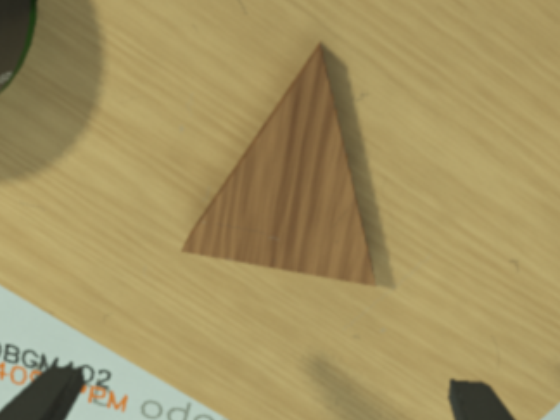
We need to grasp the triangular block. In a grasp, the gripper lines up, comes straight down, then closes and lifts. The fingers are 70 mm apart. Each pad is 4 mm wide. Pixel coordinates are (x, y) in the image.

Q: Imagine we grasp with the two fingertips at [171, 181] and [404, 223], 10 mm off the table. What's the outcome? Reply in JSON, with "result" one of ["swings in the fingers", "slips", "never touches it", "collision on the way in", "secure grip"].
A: {"result": "secure grip"}
